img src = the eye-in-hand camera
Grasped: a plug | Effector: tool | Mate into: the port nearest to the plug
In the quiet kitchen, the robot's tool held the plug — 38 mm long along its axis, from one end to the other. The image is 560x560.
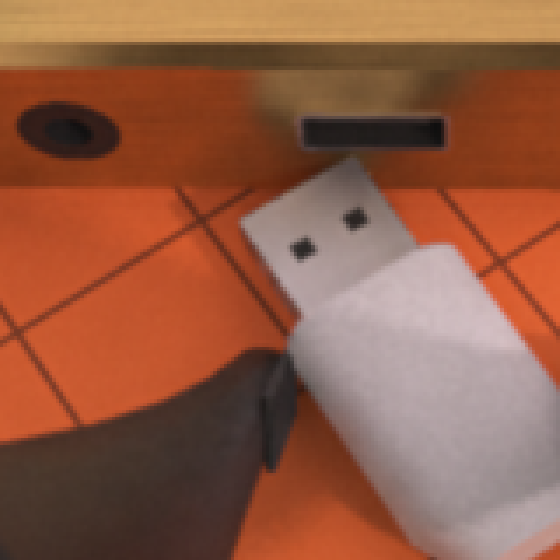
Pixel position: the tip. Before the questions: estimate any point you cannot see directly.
x=297, y=198
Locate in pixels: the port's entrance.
x=373, y=132
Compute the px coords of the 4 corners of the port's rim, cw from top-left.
x=299, y=116, x=445, y=117, x=445, y=148, x=304, y=147
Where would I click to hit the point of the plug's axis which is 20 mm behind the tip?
x=419, y=372
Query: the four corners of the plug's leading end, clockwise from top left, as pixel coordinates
x=236, y=218, x=354, y=152, x=356, y=179, x=242, y=243
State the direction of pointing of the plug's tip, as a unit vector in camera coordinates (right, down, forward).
[-0.53, -0.78, 0.33]
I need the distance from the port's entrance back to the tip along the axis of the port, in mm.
3.4
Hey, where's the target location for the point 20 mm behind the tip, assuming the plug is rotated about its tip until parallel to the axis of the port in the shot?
x=285, y=405
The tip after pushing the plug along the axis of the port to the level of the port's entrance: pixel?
x=299, y=165
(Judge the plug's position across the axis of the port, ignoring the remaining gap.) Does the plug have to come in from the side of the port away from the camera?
Yes
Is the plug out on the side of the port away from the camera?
Yes
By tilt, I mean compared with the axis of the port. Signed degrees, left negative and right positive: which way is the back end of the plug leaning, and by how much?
+33.8°
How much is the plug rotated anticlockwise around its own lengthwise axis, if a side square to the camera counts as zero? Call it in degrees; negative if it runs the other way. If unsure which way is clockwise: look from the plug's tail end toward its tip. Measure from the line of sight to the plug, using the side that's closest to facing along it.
-12.7
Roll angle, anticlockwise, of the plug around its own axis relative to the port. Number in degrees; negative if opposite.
0.0
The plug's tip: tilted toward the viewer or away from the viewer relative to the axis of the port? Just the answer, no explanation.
away
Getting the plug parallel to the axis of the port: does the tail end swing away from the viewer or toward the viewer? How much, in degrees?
2.4° away
